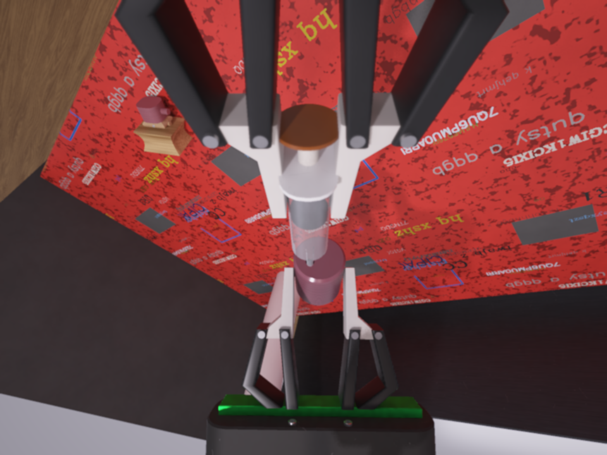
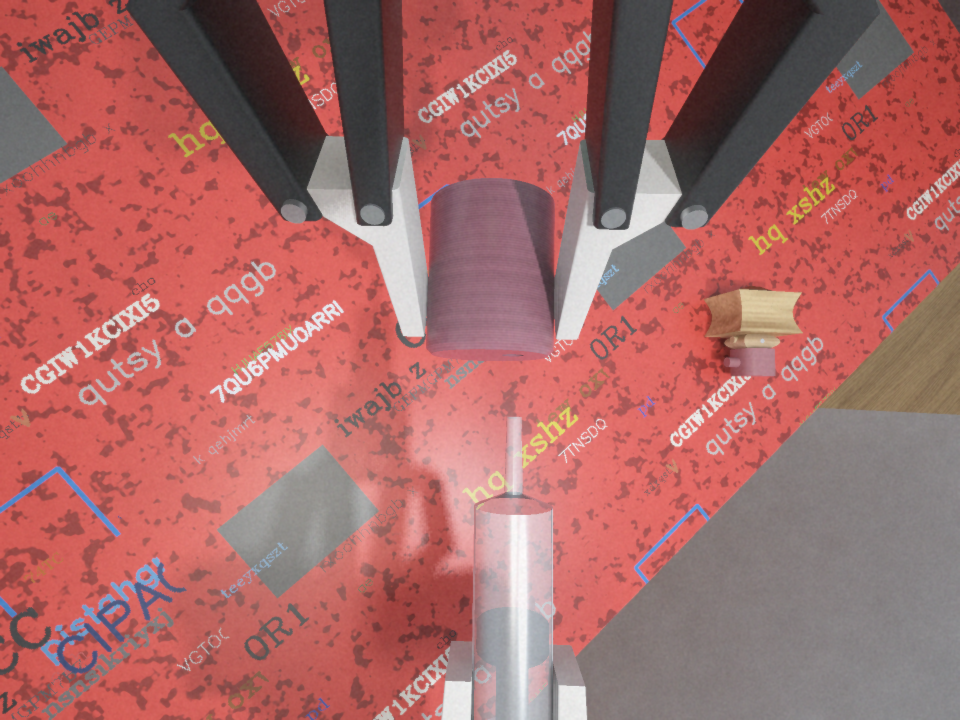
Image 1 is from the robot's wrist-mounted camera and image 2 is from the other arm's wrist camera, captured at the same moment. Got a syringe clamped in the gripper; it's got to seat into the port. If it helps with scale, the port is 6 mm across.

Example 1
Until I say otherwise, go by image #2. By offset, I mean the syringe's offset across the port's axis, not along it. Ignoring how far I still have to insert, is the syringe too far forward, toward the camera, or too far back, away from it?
It's too far forward.
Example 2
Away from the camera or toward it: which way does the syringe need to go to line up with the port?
away
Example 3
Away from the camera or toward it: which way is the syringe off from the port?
toward
